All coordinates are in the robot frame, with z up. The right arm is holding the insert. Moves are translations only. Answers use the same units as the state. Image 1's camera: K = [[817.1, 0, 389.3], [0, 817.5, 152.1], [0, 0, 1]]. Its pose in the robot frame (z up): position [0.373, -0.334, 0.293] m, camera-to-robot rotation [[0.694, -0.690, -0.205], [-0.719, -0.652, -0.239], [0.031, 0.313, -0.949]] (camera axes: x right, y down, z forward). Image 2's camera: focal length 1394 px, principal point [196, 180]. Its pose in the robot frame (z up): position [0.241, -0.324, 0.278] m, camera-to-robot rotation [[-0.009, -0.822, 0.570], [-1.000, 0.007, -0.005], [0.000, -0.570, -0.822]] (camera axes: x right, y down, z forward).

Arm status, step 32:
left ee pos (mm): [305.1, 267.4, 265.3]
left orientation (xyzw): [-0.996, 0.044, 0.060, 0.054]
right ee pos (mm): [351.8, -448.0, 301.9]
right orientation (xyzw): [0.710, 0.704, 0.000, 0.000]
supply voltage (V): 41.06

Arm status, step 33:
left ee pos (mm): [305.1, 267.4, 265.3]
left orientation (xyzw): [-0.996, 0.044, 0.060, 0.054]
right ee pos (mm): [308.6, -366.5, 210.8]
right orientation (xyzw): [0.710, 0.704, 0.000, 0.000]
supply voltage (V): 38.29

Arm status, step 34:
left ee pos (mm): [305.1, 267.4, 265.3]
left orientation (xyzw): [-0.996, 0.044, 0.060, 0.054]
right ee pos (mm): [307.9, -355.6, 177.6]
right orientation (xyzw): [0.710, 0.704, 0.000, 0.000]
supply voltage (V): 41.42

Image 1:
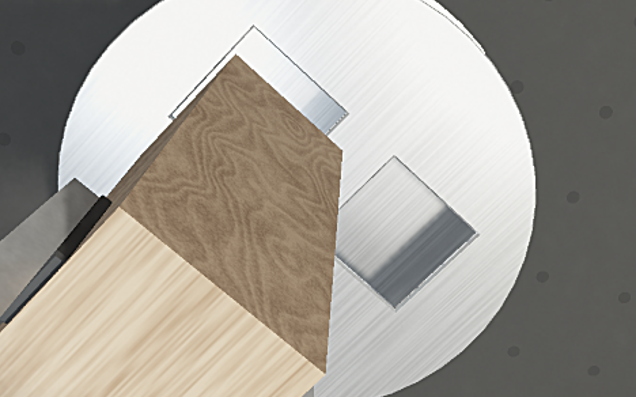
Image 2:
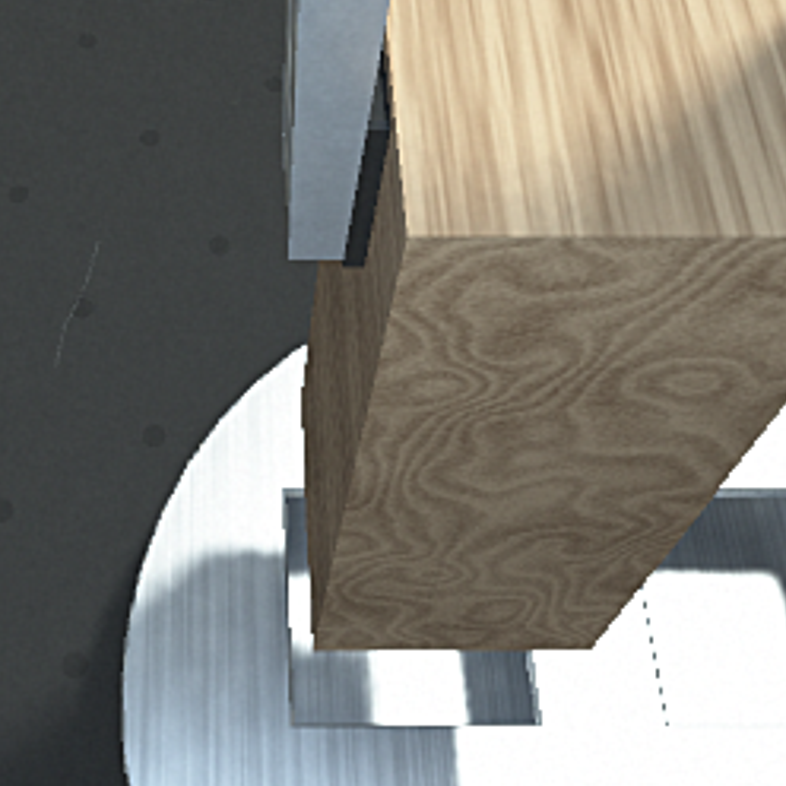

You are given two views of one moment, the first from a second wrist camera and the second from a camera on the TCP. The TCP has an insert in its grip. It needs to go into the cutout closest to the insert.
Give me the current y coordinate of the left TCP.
267.4

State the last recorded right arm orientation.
[0.710, 0.704, 0.000, 0.000]

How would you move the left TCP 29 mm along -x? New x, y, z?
[276.1, 267.4, 265.3]

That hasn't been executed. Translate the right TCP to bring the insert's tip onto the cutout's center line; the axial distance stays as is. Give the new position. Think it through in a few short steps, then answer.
Now at [307.9, -355.6, 177.6]
Move by [-0.1, 0.0, 0.0]
x: 307.9 - 0.1 = 307.8
y: -355.6 + 0.0 = -355.6
z: 177.6 + 0.0 = 177.6
Final answer: [307.8, -355.6, 177.6]
